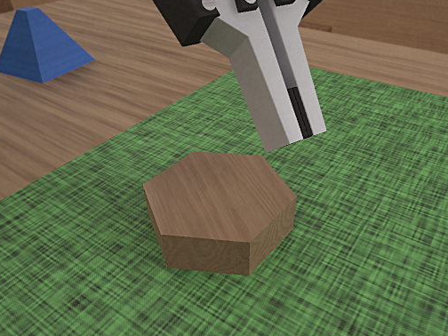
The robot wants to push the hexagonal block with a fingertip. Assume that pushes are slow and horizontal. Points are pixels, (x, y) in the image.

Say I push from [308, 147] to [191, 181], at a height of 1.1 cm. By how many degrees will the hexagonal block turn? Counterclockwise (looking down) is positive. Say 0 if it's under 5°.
39
